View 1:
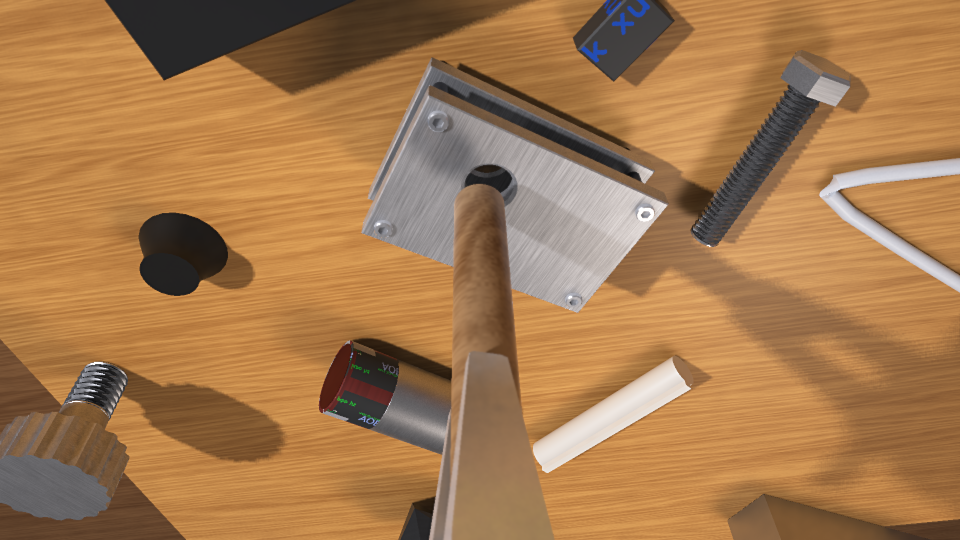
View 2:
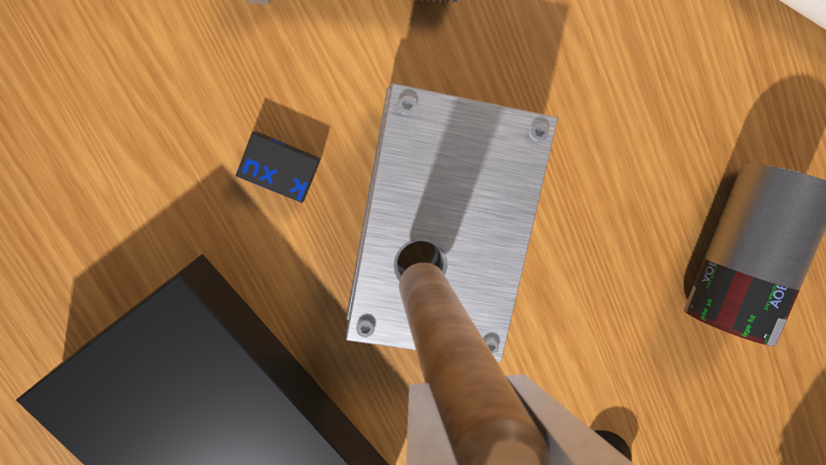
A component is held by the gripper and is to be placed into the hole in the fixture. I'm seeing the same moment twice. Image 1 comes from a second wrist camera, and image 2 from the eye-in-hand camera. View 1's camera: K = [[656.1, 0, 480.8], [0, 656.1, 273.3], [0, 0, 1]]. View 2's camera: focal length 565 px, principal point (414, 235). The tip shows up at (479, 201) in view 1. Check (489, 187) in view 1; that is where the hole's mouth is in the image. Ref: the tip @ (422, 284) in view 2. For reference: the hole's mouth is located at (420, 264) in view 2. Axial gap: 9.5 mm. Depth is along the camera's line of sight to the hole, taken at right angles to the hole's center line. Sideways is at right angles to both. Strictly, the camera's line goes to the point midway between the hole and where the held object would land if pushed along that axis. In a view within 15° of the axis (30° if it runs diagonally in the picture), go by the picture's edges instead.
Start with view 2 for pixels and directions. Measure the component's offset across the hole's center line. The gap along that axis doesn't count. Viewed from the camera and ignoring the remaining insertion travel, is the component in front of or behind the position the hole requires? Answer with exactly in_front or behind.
behind
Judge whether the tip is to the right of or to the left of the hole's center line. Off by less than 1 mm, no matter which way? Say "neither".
Left
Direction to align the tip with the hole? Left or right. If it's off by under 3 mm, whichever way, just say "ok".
ok
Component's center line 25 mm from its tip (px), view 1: (481, 255)
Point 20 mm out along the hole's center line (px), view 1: (491, 227)
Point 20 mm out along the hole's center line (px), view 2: (429, 282)
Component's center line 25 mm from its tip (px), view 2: (433, 310)
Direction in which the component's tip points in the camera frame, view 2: [-0.11, -0.19, 0.98]
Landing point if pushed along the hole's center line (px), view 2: (418, 275)
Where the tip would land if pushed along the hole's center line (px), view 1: (478, 183)
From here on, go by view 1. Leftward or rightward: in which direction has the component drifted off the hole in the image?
Leftward
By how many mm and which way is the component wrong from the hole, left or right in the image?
3.2 mm left
